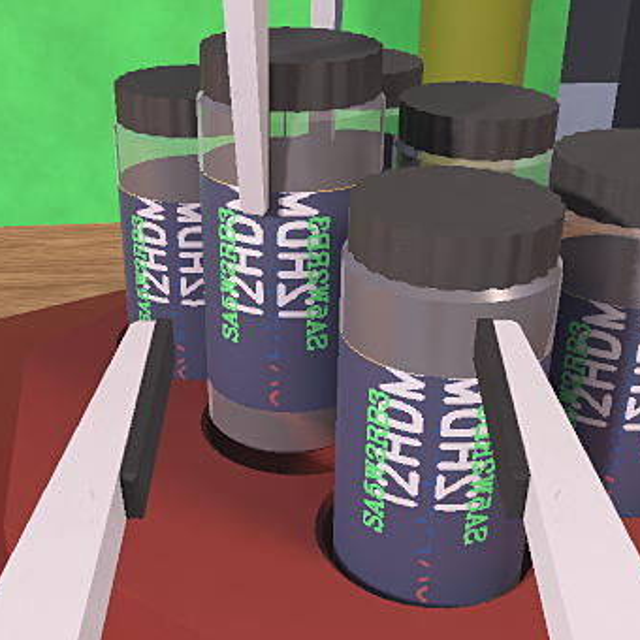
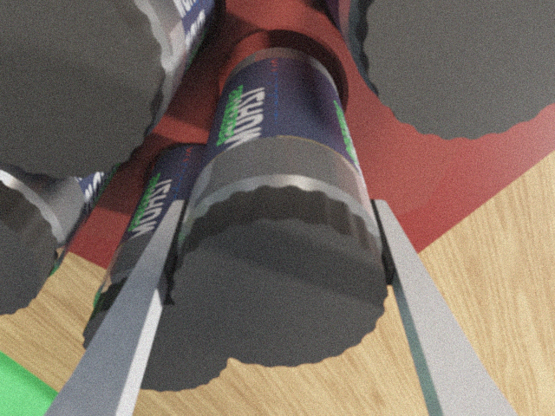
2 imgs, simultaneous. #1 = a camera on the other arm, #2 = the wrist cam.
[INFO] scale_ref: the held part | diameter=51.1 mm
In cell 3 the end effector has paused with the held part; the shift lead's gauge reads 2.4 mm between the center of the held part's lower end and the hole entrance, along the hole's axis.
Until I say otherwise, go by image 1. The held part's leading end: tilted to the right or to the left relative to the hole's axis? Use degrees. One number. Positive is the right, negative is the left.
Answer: 0
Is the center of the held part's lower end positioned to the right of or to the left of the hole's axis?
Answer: left
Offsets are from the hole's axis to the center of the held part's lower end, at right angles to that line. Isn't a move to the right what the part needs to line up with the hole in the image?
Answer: Yes
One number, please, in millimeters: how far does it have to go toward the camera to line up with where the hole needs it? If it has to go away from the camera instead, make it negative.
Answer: +0.7 mm
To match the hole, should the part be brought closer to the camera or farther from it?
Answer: Closer
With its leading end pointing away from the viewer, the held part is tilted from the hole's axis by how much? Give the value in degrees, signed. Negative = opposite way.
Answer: 0
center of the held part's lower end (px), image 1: [290, 411]
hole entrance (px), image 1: [297, 418]
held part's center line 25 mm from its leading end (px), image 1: [290, 341]
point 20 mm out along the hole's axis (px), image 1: [297, 363]
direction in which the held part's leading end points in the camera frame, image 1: [-0.02, 0.89, 0.46]
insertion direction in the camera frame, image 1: [-0.02, 0.89, 0.46]
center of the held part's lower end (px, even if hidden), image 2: [279, 105]
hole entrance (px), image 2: [278, 98]
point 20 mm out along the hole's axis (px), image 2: [279, 117]
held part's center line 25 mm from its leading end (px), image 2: [279, 130]
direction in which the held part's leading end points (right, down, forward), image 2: [0.00, -0.58, 0.81]
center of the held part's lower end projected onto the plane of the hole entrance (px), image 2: [279, 103]
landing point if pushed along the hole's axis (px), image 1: [290, 417]
